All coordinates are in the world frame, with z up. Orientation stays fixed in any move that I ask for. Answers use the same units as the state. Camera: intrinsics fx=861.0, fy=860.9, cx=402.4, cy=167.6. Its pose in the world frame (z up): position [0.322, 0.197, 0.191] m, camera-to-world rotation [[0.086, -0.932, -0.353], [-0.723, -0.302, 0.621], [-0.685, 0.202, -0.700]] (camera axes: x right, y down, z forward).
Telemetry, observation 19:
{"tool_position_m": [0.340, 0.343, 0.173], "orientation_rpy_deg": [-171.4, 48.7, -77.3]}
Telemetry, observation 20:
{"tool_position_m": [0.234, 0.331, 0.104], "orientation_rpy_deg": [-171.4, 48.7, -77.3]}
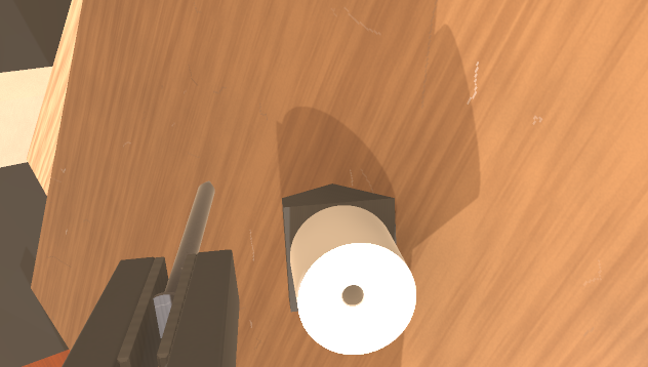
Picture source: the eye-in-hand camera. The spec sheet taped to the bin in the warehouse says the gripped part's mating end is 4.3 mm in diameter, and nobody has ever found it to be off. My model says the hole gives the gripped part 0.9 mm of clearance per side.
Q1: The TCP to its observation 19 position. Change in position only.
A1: [0.106, 0.012, 0.069]

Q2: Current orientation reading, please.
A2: [-171.4, 48.7, -77.3]
